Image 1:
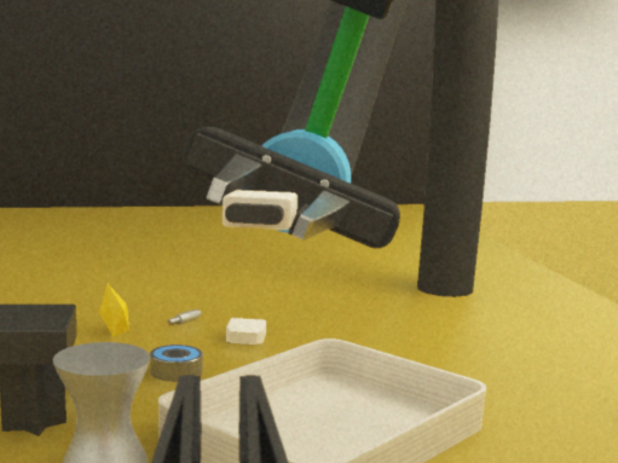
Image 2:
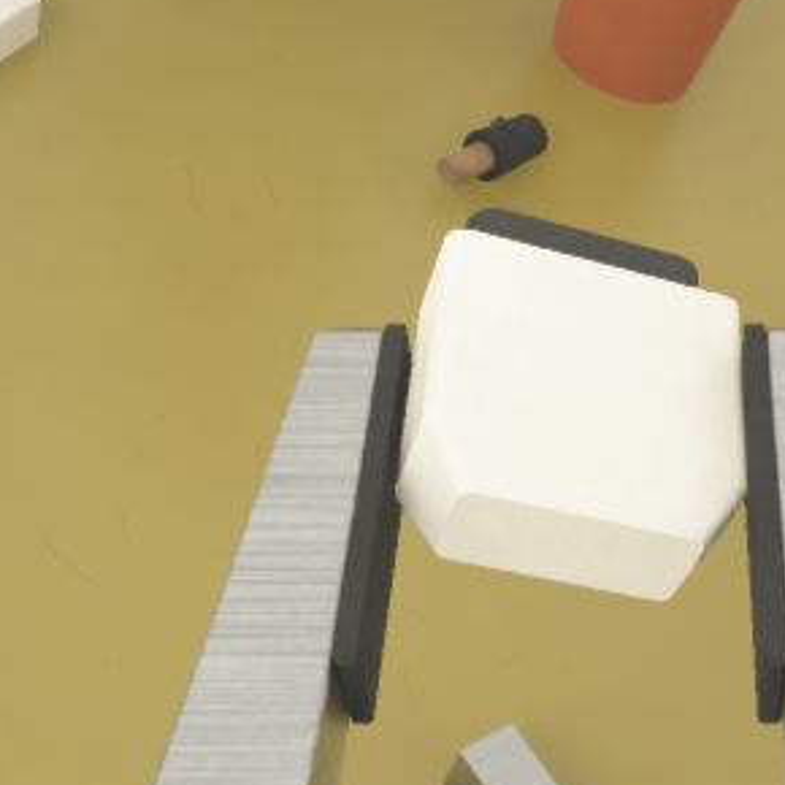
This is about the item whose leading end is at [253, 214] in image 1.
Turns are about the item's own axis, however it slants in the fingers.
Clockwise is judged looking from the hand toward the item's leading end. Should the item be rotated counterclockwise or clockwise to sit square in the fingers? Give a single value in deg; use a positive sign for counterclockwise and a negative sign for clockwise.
20
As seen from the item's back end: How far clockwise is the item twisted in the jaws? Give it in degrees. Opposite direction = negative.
20
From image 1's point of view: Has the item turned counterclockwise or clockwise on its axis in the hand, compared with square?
counterclockwise
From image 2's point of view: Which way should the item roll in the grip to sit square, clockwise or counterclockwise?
counterclockwise
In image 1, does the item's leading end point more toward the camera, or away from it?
toward
